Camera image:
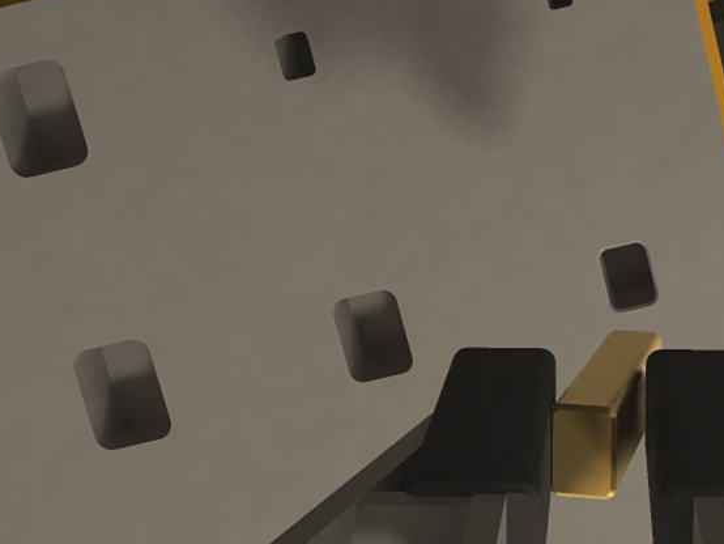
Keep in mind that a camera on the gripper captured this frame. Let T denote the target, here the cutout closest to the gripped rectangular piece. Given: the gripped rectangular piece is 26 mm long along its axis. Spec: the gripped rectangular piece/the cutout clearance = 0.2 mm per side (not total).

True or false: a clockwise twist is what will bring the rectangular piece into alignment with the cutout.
False
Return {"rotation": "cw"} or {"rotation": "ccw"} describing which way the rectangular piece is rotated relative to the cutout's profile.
{"rotation": "cw"}
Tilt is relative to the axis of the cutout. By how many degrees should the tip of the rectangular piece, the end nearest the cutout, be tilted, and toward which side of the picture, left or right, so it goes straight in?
10° to the left
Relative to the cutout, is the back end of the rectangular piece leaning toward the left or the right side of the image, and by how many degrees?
Toward the left side, 10 degrees
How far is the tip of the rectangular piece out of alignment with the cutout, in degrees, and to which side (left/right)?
10 degrees, right
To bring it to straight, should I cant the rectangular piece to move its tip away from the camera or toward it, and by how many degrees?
Tip toward the camera, 6°
